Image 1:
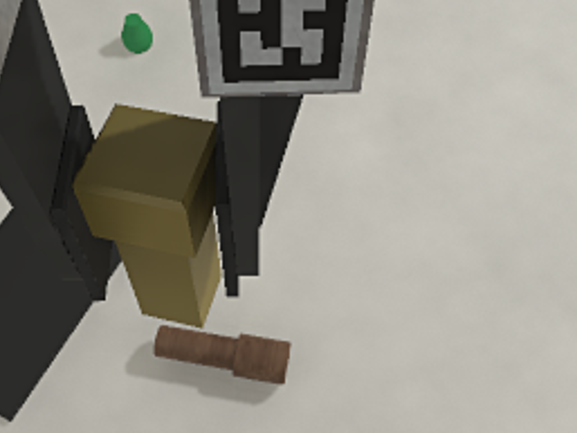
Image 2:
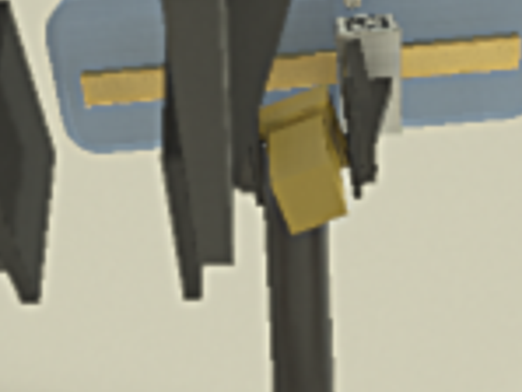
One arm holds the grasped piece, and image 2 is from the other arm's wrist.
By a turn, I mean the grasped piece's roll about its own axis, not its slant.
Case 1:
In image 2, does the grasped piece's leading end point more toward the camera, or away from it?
toward
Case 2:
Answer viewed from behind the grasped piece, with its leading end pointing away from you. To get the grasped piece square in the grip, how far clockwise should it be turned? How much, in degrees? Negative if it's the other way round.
-16
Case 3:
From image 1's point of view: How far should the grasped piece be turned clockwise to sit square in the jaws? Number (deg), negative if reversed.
-16
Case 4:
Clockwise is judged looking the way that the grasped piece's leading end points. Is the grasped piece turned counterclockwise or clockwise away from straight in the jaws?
clockwise
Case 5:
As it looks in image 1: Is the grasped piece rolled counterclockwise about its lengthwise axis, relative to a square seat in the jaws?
no
